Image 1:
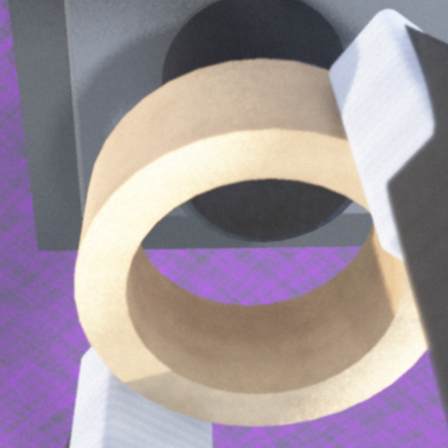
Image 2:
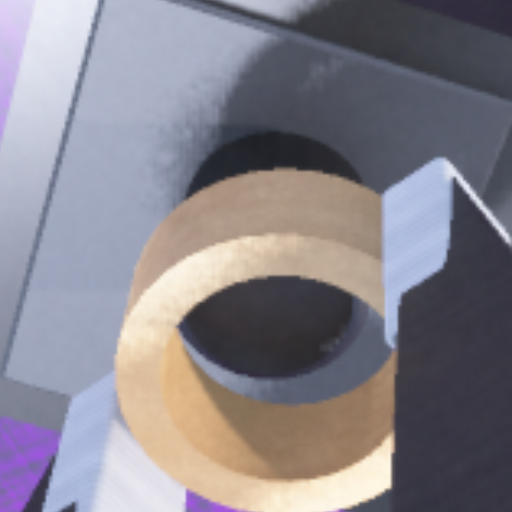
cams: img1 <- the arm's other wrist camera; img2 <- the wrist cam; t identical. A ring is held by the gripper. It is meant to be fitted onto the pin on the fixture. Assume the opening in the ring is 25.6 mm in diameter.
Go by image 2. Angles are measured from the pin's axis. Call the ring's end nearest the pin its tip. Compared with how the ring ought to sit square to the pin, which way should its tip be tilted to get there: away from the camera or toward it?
Away from the camera

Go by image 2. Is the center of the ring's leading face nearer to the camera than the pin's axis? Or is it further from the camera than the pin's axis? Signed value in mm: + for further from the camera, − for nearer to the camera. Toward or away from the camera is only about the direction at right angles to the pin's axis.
-2.1

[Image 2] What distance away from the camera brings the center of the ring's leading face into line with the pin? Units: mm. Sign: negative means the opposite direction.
2.1

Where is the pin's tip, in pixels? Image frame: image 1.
(270, 167)

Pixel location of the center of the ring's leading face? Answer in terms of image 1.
(253, 211)

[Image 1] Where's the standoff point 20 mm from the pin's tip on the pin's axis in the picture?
(293, 286)

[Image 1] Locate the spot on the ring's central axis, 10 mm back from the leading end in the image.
(260, 269)

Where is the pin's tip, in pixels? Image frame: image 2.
(267, 301)

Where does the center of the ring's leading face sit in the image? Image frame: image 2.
(289, 309)

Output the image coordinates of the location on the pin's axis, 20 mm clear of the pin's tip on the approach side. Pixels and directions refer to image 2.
(254, 400)

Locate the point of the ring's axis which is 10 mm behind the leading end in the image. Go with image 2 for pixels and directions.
(286, 360)

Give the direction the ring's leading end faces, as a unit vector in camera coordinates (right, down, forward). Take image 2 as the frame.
[0.00, -0.51, 0.86]

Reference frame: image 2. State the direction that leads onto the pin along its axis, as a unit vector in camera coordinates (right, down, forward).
[0.02, -0.49, 0.87]

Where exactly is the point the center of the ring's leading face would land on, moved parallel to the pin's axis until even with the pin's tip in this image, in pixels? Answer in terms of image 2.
(291, 288)

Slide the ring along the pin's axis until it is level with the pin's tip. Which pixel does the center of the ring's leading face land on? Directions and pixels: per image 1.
(250, 187)
